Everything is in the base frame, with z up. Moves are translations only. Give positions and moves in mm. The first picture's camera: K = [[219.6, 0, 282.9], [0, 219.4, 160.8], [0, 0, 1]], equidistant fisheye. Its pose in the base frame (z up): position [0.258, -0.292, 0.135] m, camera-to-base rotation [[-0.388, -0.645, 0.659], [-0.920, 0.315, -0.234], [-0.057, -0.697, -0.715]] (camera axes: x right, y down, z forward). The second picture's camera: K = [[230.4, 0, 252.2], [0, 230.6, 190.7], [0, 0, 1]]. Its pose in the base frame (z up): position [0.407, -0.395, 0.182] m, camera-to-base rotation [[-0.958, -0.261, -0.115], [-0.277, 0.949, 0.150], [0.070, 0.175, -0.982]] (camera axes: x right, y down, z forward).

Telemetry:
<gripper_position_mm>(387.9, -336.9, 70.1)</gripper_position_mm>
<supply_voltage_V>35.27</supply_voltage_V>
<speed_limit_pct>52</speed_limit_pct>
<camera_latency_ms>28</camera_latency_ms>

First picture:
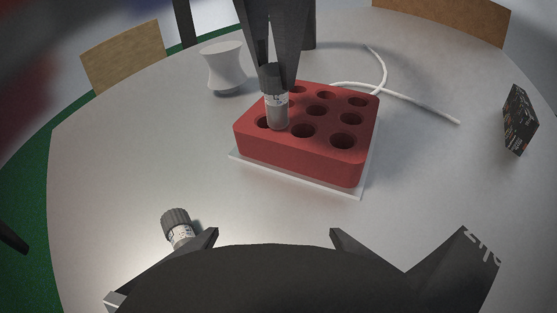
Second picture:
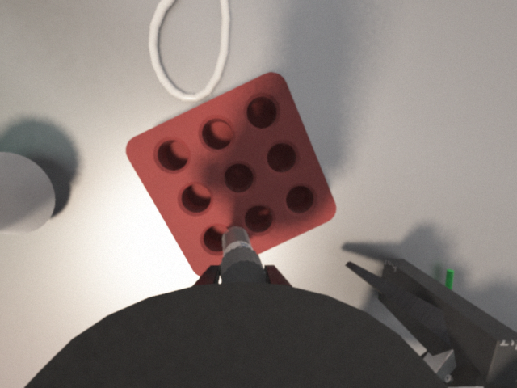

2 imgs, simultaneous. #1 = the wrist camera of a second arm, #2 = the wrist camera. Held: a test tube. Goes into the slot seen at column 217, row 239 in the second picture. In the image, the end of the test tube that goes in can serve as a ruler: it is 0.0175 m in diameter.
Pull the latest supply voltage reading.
35.27 V
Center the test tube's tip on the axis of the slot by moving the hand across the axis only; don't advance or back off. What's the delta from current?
(11.3, 5.2, 0.0)
